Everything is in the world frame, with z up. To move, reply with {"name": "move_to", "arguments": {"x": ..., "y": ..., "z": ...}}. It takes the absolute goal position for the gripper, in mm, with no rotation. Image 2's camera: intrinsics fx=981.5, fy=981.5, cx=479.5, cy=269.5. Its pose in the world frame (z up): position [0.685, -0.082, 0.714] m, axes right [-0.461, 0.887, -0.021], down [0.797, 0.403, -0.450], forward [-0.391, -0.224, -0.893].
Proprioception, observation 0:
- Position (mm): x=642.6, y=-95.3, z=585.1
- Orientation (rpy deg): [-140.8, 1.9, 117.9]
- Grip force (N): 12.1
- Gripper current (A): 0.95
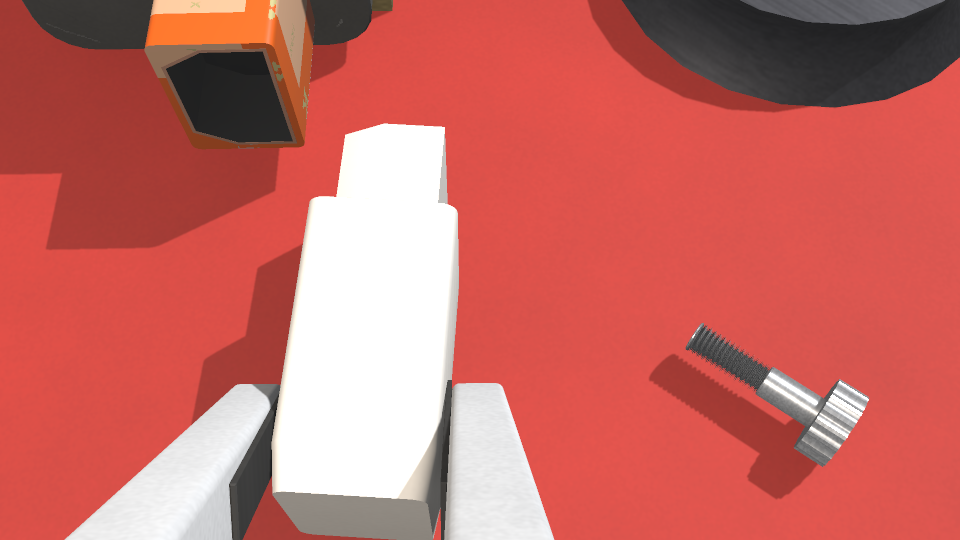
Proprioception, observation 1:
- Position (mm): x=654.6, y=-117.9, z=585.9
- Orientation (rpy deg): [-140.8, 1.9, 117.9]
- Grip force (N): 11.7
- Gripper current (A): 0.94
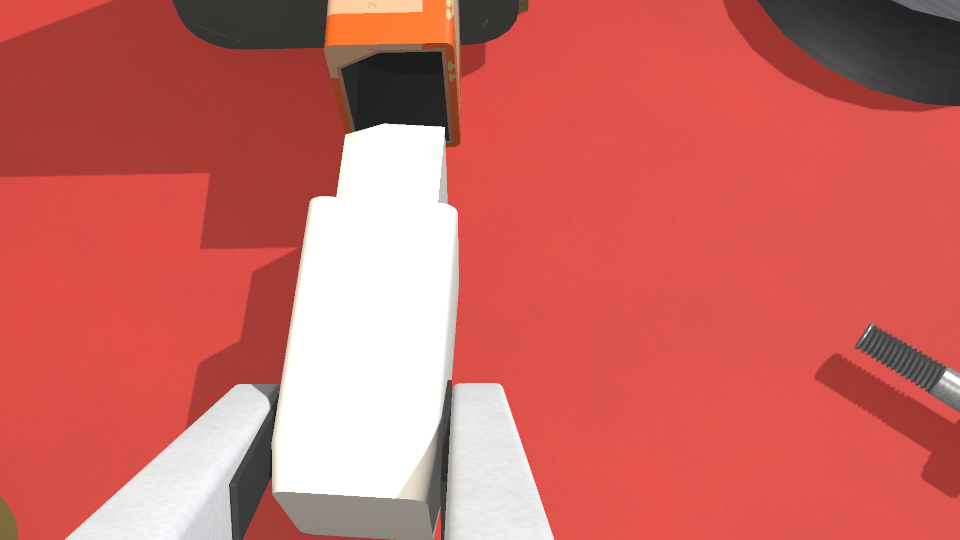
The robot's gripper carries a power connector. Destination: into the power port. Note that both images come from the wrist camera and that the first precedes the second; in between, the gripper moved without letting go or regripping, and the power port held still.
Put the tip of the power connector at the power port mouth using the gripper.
{"name": "move_to", "arguments": {"x": 646.9, "y": -122.0, "z": 590.8}}

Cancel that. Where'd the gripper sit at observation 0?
x=642.6, y=-95.3, z=585.1
